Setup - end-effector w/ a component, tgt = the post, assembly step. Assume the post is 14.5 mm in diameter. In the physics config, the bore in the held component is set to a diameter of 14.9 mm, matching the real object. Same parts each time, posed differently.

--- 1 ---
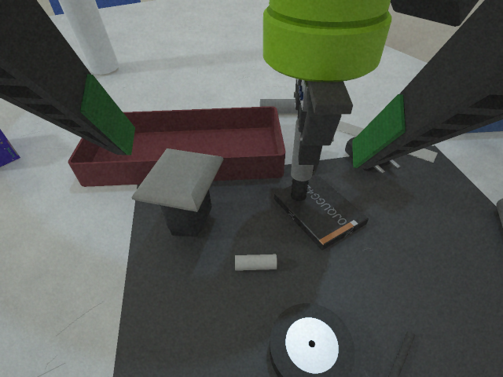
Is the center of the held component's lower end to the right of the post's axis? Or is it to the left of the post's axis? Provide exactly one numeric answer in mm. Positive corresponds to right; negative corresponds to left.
0
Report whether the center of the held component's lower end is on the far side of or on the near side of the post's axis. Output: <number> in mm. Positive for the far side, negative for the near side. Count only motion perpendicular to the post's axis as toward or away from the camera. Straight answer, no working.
0
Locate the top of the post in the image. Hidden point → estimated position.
(300, 176)

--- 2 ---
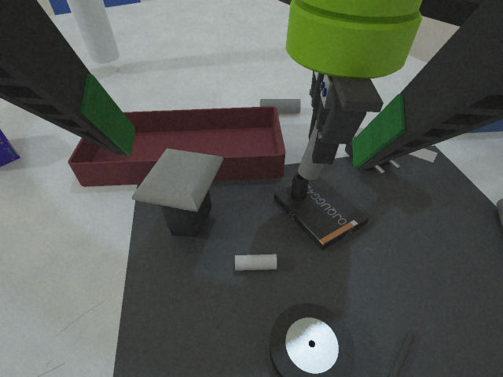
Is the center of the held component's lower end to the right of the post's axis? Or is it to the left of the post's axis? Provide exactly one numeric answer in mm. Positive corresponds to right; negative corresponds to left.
+6
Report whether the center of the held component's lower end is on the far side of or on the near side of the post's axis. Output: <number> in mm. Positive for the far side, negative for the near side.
-1
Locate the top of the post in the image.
(300, 176)

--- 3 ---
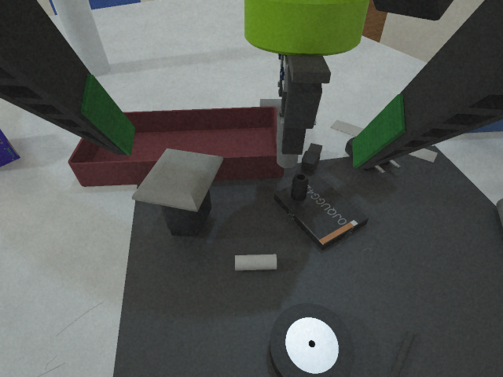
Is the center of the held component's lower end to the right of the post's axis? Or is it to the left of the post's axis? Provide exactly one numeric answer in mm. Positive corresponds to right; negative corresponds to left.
-13
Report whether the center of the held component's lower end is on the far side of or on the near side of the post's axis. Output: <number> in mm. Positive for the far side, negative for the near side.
+7
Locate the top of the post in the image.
(300, 176)

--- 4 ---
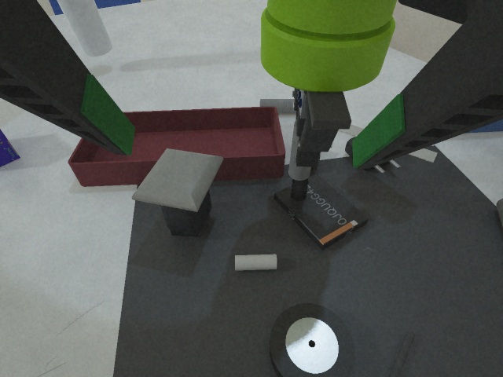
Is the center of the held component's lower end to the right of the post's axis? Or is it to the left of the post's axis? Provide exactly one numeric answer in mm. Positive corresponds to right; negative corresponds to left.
-2
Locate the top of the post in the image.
(300, 176)

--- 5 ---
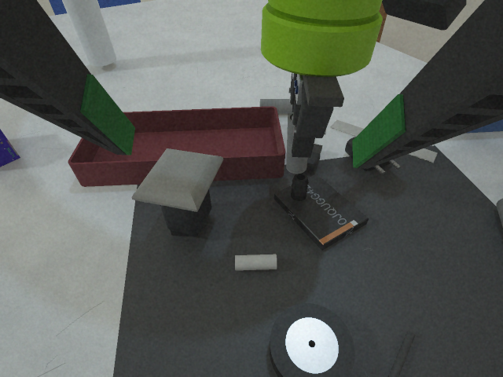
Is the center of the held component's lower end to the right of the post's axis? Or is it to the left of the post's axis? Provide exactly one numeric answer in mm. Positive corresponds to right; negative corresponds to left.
-5
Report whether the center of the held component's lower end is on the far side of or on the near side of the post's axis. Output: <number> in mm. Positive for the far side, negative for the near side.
+12
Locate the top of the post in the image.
(300, 176)

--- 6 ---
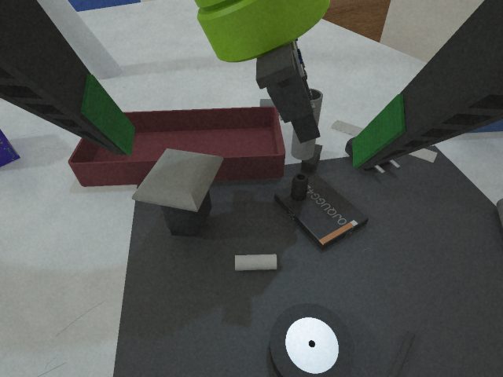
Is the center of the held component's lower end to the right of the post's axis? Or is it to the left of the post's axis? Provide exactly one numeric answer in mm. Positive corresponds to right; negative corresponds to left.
-2
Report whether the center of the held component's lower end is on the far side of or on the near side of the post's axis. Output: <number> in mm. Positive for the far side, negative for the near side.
0
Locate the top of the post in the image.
(300, 176)

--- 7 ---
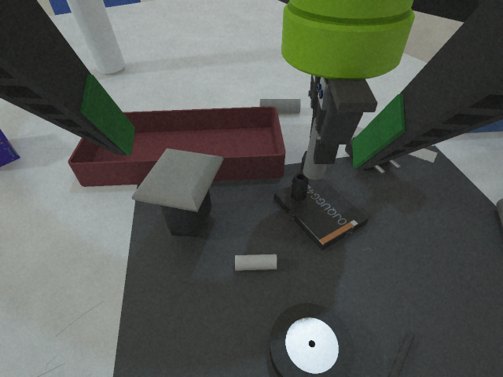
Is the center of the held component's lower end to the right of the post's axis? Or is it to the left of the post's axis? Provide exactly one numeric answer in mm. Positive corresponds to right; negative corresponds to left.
+10
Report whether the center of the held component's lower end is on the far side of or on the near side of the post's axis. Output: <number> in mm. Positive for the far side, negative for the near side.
+3
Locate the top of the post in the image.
(300, 176)

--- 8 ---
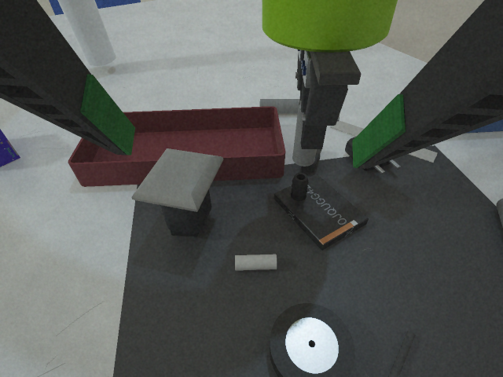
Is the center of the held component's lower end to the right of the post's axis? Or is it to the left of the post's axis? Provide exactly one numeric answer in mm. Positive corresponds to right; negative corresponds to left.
0
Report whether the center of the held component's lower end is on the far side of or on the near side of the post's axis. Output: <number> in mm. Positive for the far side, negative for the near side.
0
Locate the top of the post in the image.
(300, 176)
